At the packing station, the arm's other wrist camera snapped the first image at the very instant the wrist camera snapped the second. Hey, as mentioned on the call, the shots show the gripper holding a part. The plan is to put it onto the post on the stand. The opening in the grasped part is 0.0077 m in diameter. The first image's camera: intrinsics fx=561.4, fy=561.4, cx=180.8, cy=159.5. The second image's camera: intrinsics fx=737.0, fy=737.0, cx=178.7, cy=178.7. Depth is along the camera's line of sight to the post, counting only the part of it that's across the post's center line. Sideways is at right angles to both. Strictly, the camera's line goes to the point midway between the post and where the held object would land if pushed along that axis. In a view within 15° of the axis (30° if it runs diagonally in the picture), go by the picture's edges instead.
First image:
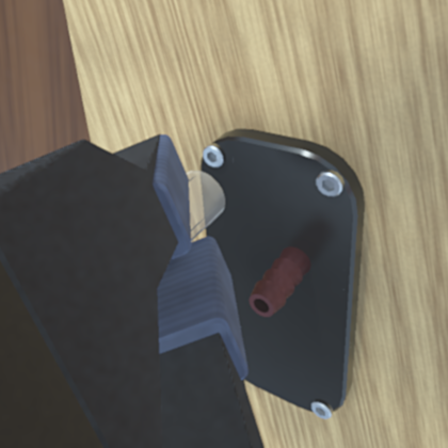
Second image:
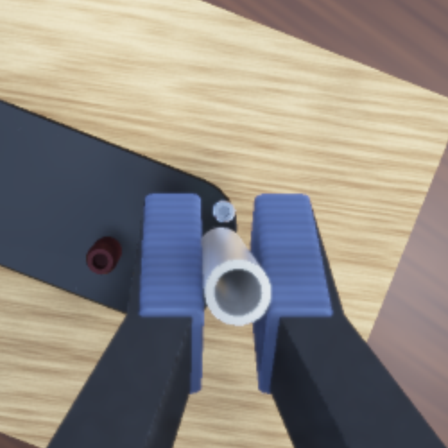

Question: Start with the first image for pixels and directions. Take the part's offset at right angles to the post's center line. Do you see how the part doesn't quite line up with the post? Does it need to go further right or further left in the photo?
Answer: It needs to go further right.
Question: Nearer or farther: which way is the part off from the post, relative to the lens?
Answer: Nearer
